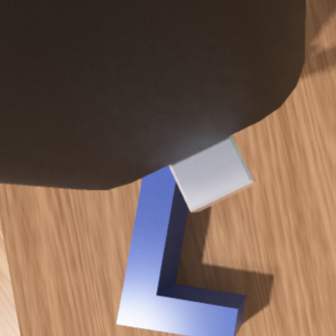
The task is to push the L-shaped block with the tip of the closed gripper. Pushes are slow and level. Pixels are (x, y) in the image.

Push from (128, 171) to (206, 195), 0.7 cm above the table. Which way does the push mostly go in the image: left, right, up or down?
right

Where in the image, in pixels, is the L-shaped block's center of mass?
(173, 253)

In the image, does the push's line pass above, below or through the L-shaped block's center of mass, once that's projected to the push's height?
Above it

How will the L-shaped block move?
It slides, and turns clockwise by about 35° (seen from above).
